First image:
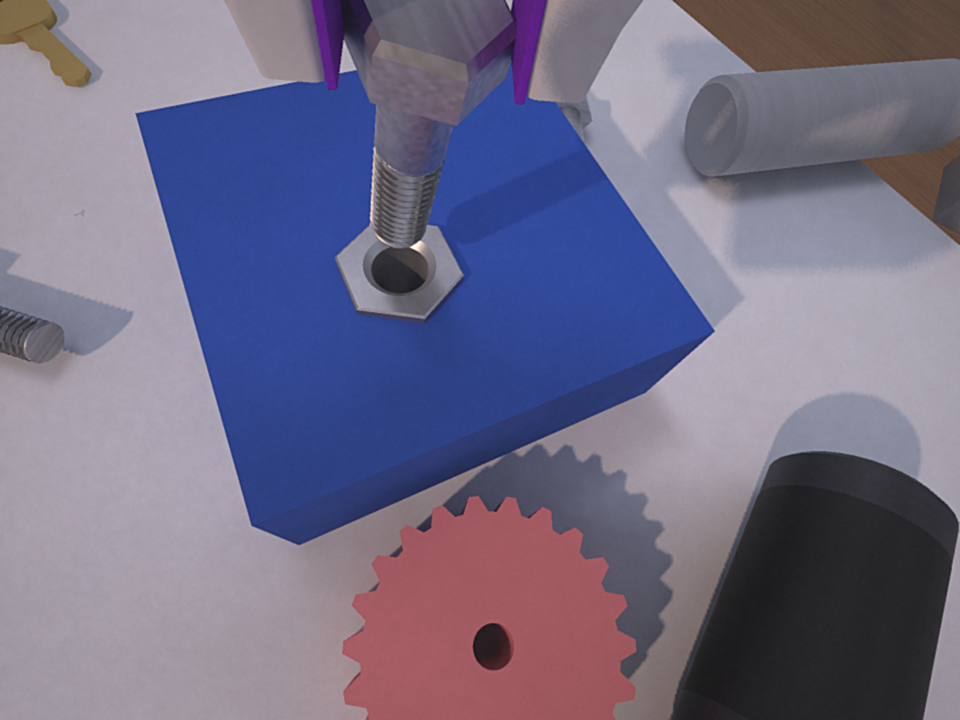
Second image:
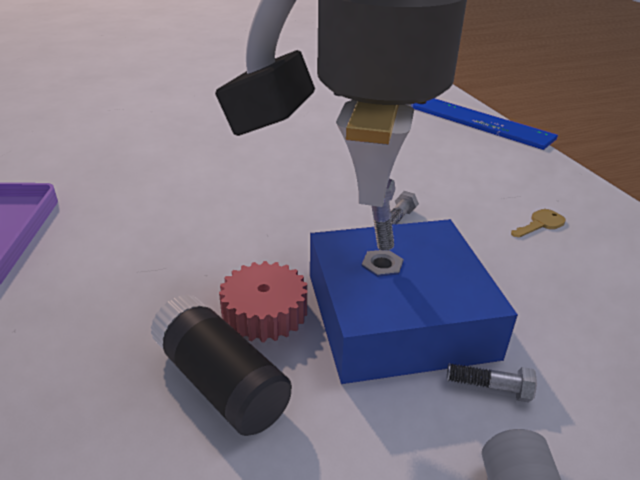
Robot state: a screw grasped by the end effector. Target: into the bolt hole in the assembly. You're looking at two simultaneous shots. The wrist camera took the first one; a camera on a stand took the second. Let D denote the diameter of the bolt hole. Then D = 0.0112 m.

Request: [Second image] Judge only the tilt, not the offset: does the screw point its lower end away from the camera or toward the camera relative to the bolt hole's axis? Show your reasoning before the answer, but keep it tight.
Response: Lower end at (385, 245)
20 mm back along its center line: (382, 218)
If it were straight, that would be at (389, 216)
The difference has a component of 2.2 px toward the camera
At about 1.0 px/mm, that's 2.2 / 1.0 = 2.2 mm
Its rear end leans asin(2.2 / 20) = 6° that way, so its lower end points away from the camera
Final answer: Away

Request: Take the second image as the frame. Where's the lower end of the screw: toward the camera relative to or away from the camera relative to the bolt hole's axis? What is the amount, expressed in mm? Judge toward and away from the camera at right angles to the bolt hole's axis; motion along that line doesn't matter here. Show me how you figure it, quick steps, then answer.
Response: The second image: lower end at (385, 245), bolt hole at (382, 261)
The first image: lower end at (398, 224), bolt hole at (399, 264)
Let g be the gap along the axis, d the offset away from the second image's camera, and s the offset to the right in the second image
s ≈ 0.8 mm
In the second image it looks 8.8 mm out along the axis: 0.8 g + 0.61 d = 8.8
In the first image it looks 0.1 mm across the axis (right is positive): -1.0 d + 0.03 s = 0.1
Solving: g = 11.1 mm, d = -0.1 mm
Final answer: 0.1 mm toward

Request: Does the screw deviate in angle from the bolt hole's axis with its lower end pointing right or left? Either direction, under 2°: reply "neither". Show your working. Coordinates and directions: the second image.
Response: Lower end at (385, 245)
20 mm back along its center line: (382, 218)
If it were straight, that would be at (389, 216)
The difference has a component of 6.5 px left
At about 1.85 px/mm, that's 6.5 / 1.85 = 3.5 mm
Its rear end leans asin(3.5 / 20) = 10° that way, so its lower end points right
Final answer: Right
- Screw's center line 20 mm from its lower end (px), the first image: (409, 151)
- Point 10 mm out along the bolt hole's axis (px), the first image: (398, 231)
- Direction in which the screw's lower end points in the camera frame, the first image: [-0.23, 0.25, 0.94]
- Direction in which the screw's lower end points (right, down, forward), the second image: [0.17, 0.75, 0.64]
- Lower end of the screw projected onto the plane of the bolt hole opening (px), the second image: (384, 261)
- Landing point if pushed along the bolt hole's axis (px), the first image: (400, 261)
